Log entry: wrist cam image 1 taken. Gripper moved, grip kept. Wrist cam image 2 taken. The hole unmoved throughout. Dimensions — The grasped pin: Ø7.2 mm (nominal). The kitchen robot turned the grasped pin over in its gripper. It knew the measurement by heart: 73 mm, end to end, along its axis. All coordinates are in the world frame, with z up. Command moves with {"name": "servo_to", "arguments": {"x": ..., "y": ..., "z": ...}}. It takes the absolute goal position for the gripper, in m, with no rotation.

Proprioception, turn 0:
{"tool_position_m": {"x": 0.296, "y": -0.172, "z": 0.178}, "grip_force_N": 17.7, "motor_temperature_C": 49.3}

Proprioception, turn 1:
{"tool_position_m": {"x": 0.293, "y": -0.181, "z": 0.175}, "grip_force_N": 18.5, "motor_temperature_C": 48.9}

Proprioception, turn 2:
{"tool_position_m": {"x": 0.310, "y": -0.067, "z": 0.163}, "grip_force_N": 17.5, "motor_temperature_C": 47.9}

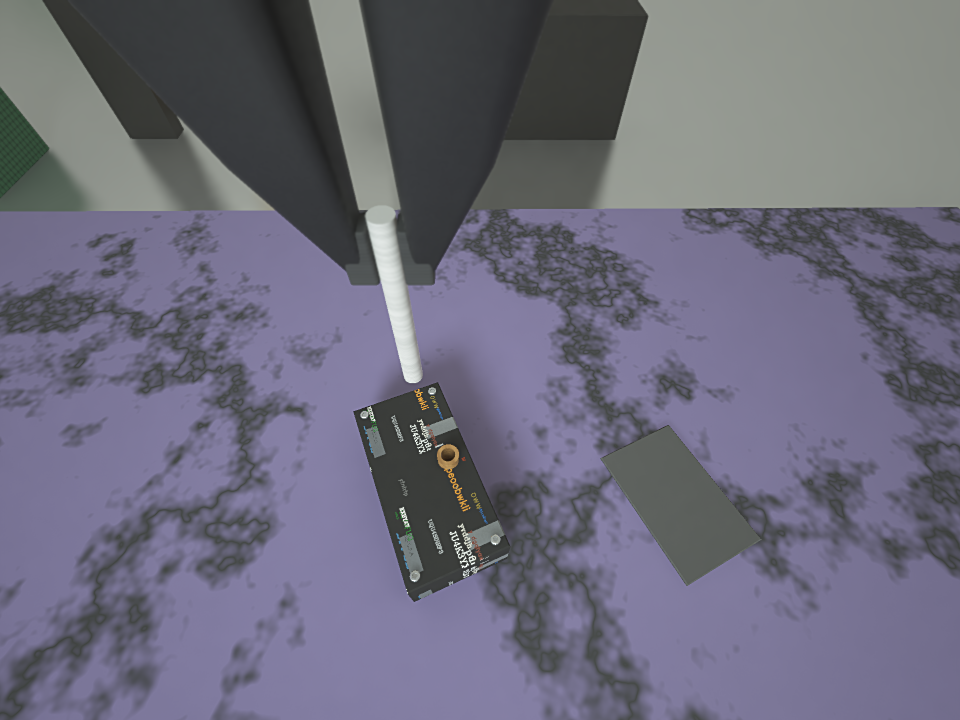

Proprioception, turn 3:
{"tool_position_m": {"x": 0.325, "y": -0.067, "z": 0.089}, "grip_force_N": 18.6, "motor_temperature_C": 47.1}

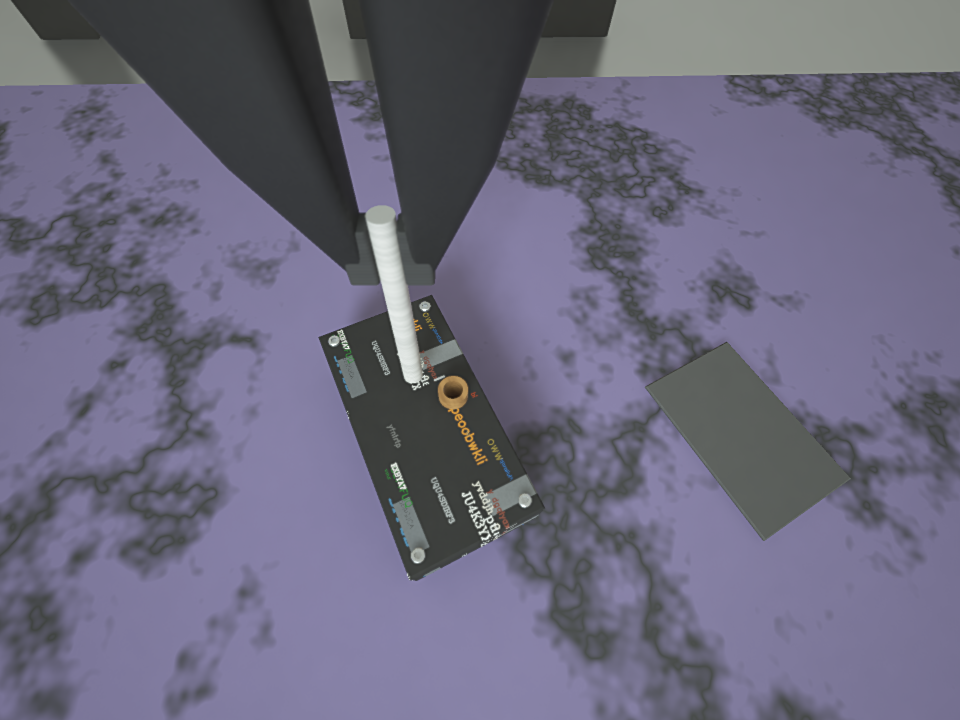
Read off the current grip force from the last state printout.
18.6 N
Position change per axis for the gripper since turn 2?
{"x": 0.015, "y": 0.000, "z": -0.074}
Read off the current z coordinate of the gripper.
0.089
